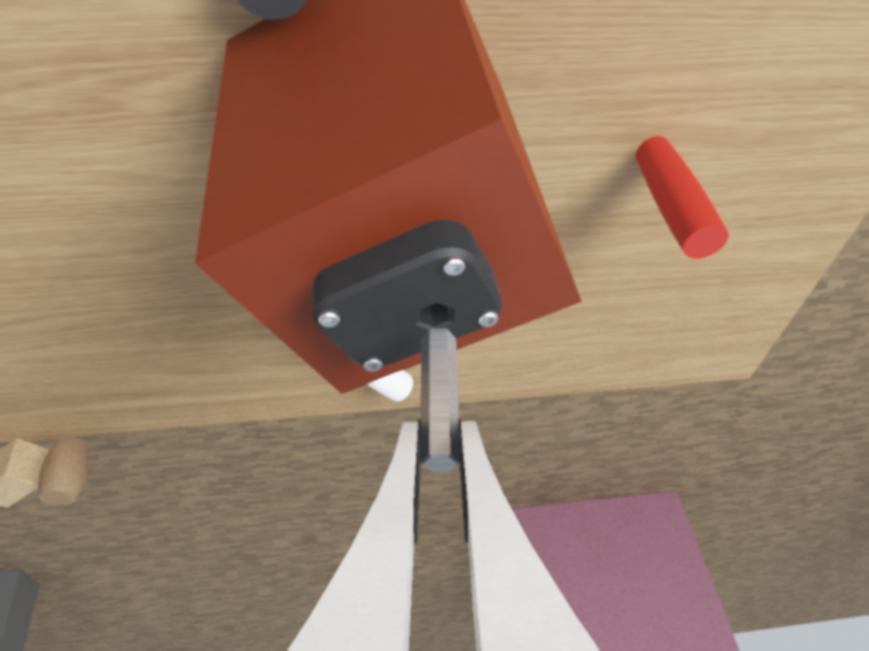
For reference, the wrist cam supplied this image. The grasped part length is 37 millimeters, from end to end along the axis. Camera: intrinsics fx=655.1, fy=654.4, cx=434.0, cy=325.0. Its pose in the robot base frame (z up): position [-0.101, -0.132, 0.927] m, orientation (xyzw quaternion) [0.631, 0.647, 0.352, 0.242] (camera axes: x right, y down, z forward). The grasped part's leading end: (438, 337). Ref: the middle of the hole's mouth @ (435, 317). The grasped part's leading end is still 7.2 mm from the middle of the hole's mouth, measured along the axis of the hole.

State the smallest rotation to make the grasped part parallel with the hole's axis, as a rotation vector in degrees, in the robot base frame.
[-7, 1, 0]
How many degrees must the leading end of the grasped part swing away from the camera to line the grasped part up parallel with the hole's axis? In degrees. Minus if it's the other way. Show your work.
Leading end at (438, 337)
30 mm back along its center line: (439, 436)
If it were straight, that would be at (456, 437)
The difference has a component of 2.4 px toward the camera
At about 2.18 px/mm, that's 2.4 / 2.18 = 1.1 mm
Its tail end leans asin(1.1 / 30) = 2° that way, so its leading end points away from the camera
So: -2
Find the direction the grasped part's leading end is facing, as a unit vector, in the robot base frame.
[0.01, 0.13, -0.99]
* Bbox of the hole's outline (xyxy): [418, 305, 451, 328]
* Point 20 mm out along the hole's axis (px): (446, 377)
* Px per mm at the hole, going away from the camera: 2.4
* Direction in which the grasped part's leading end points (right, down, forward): [-0.01, -0.75, 0.66]
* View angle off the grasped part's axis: 50°
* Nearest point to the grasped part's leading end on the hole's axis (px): (439, 338)
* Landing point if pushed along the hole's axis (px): (434, 316)
